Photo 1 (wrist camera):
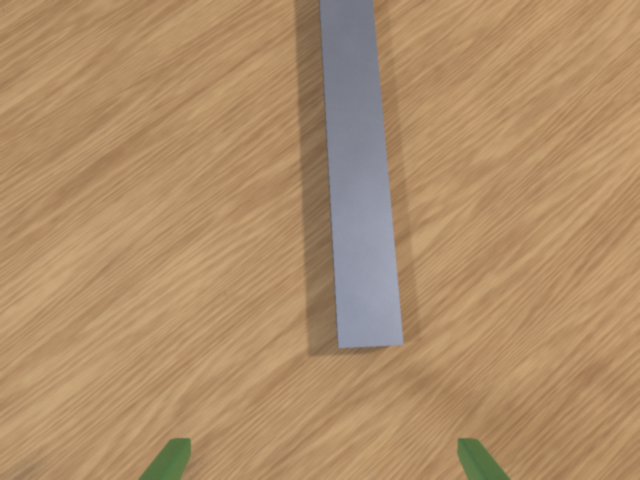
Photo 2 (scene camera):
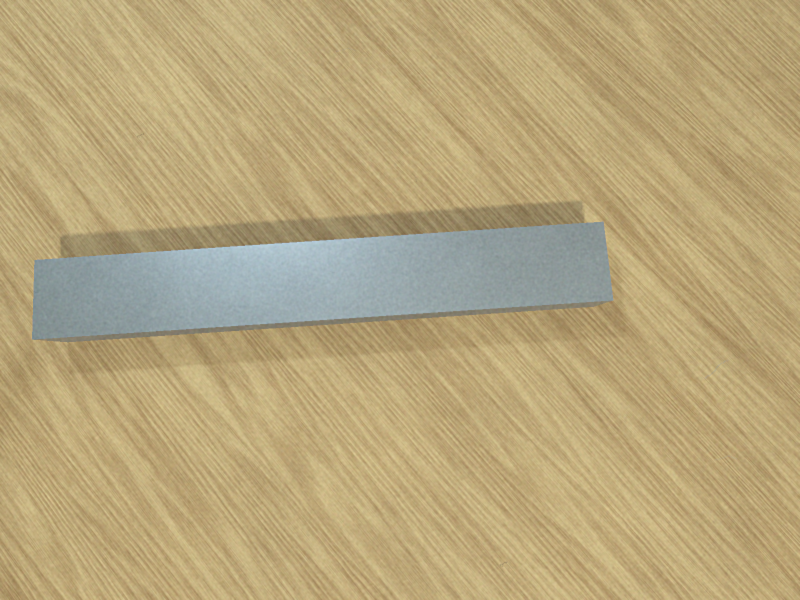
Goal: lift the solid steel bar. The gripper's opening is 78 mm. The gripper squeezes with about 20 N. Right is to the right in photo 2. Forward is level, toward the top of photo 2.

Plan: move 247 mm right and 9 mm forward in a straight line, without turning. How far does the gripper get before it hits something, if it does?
All the way
